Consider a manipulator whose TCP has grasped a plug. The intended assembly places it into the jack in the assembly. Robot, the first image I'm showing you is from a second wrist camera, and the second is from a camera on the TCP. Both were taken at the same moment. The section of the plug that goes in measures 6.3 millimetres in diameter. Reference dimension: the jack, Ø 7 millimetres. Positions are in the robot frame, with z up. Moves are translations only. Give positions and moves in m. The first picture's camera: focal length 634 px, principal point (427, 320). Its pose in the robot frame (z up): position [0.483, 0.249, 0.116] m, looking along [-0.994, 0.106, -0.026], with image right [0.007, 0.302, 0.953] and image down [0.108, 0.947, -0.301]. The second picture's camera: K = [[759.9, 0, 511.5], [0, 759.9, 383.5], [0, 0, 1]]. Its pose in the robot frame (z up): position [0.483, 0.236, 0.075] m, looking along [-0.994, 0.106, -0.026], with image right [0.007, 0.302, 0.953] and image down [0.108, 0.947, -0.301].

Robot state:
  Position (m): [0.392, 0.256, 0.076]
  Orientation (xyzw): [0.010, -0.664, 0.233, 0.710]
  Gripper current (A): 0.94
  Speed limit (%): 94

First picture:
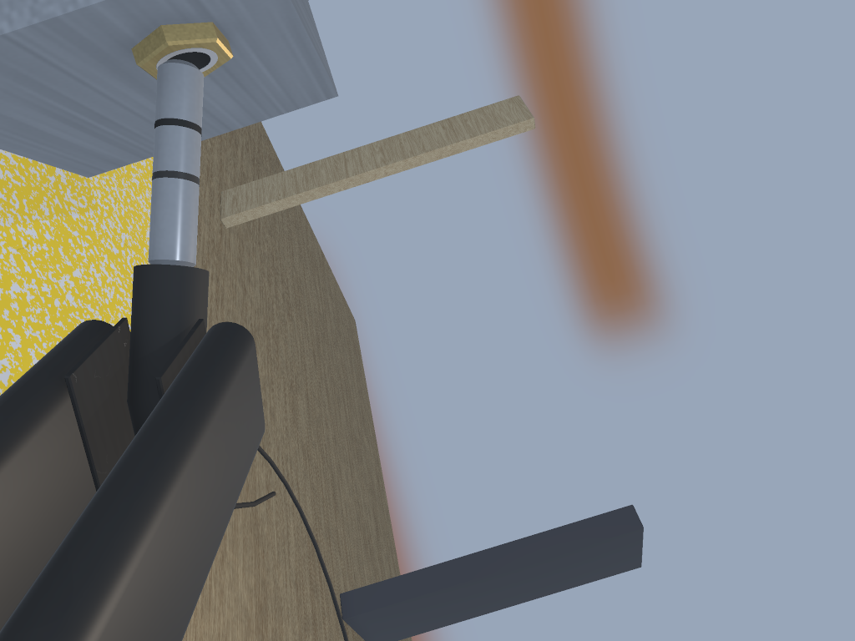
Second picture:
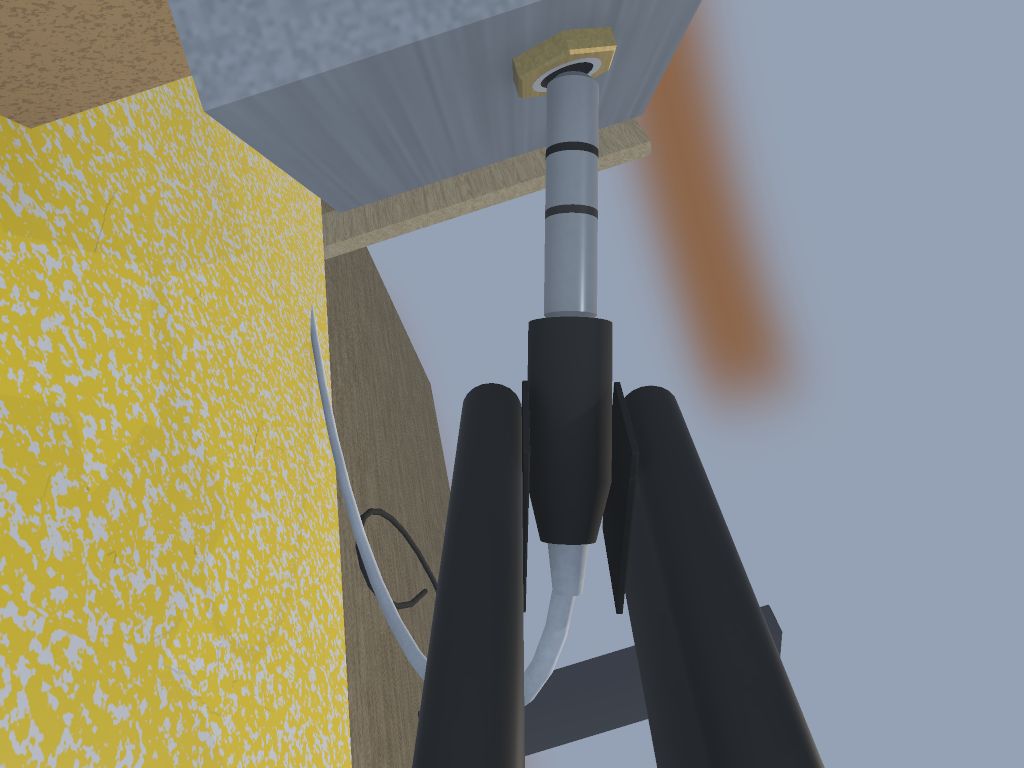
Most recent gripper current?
0.94 A
